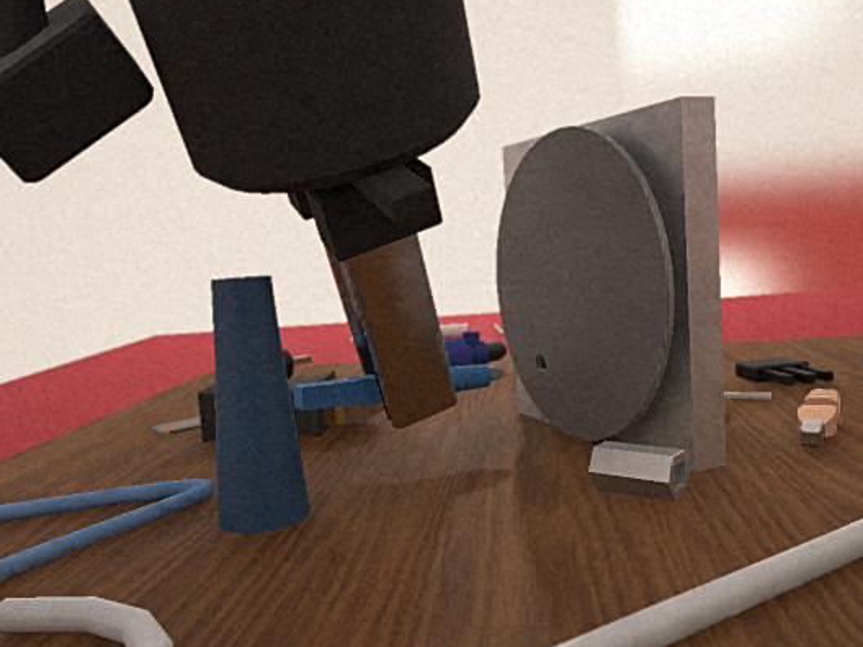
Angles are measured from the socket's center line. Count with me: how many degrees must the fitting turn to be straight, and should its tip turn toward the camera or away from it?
2 degrees, toward the camera.
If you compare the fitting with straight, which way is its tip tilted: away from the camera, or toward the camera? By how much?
Away from the camera, 2 degrees
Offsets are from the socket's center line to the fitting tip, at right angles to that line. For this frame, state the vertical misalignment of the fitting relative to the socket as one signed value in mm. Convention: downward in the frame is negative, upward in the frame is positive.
-1.3 mm
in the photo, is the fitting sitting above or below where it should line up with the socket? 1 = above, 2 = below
2
